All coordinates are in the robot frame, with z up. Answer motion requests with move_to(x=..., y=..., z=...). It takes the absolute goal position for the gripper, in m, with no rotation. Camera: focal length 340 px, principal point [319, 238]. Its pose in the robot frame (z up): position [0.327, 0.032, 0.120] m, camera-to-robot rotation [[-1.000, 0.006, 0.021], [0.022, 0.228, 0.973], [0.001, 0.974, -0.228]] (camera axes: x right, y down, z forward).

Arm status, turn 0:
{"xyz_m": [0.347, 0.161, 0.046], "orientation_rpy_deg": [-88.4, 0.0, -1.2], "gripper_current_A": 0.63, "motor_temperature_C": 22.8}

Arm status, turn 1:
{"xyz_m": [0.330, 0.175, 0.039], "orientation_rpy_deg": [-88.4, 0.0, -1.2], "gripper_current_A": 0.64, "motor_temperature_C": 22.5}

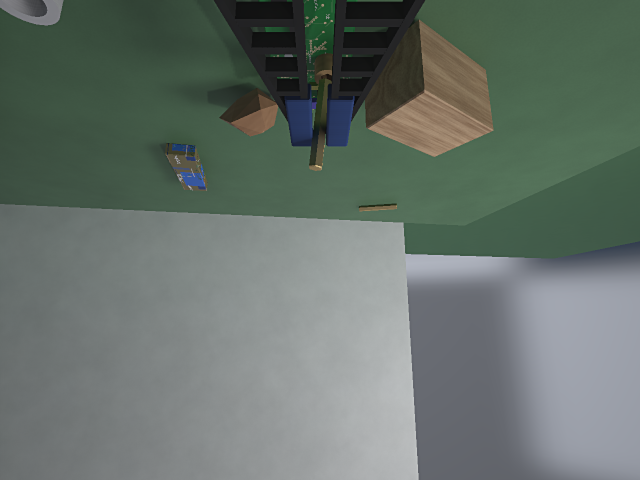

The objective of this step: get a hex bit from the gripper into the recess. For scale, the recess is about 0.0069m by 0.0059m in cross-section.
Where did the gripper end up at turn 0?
[0.347, 0.161, 0.046]
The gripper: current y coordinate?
0.175
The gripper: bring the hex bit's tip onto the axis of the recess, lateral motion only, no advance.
move_to(x=0.329, y=0.176, z=0.039)
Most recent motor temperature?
22.5 C
